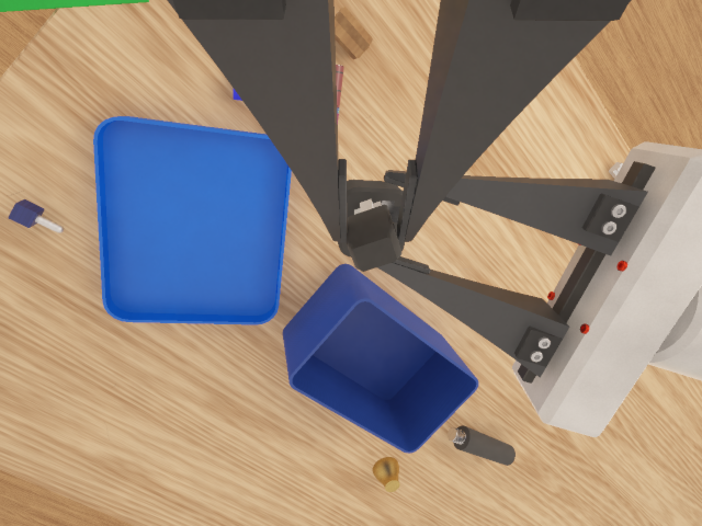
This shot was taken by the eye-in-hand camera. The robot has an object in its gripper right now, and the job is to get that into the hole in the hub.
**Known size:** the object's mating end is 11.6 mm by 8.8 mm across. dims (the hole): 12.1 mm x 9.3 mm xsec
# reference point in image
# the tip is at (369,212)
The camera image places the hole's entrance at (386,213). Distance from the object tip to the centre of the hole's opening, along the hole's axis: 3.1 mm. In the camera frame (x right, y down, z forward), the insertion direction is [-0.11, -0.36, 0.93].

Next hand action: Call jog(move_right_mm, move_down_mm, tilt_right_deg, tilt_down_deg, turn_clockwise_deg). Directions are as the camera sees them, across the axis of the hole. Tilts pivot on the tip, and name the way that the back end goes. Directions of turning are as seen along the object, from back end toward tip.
jog(8.1, 1.6, 6, -2, 24)
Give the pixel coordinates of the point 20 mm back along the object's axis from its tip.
(371,227)
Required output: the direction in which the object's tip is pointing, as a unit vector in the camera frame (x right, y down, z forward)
[0.00, -0.39, 0.92]
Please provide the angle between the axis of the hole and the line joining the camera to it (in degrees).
18
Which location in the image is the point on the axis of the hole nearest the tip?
(388,215)
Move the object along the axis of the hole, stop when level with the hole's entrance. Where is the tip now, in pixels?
(368,210)
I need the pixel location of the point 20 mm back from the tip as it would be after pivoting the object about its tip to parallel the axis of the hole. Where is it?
(377,225)
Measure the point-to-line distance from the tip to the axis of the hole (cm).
0.8
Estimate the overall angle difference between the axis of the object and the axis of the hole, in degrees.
7
